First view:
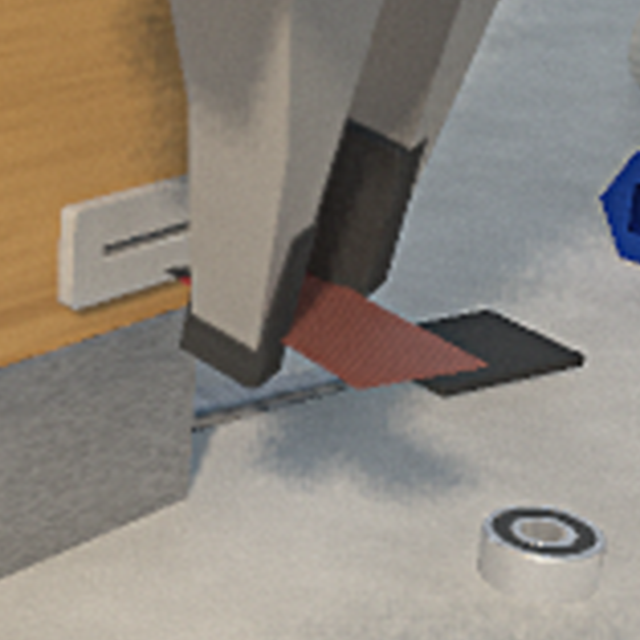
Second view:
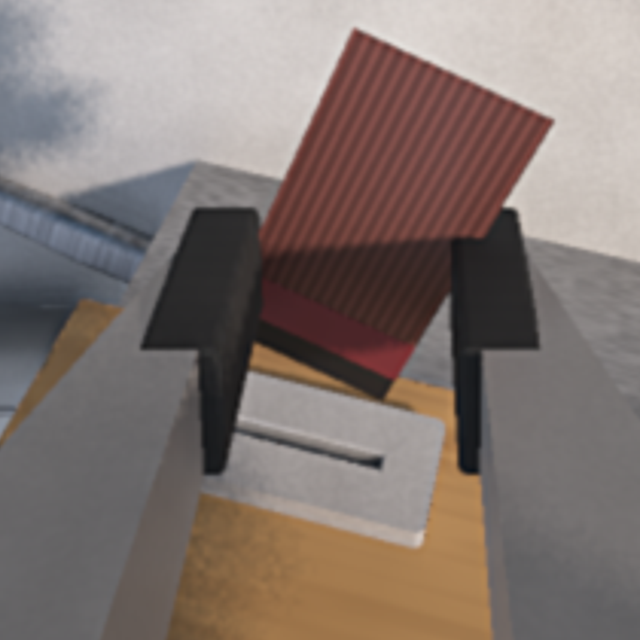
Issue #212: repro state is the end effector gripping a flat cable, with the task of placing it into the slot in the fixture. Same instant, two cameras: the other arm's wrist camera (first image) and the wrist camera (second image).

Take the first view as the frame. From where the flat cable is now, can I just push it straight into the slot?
Not yet. Swing the flat cable's tail end 7.0° toward the top of the picture and 13.3° further from the camera, pivoting on its tip. Then push it straight in.
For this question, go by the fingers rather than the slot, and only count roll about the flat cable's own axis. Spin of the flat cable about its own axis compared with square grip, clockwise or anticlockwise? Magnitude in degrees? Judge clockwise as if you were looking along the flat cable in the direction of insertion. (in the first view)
Clockwise, 12.9°
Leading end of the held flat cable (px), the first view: [225, 261]
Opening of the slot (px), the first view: [156, 237]
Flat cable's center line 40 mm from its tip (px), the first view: [401, 363]
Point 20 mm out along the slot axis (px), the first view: [259, 273]
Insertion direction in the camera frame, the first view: [-0.70, -0.28, 0.66]
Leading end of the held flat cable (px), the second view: [300, 361]
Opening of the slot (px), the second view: [291, 438]
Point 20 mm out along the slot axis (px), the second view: [302, 322]
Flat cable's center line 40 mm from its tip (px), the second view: [435, 109]
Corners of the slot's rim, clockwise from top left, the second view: [206, 409], [383, 454], [379, 468], [201, 422]
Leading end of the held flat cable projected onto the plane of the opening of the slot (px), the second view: [292, 438]
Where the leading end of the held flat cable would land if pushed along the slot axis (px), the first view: [156, 237]
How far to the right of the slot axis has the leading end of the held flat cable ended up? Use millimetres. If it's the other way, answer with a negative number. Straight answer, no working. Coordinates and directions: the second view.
0
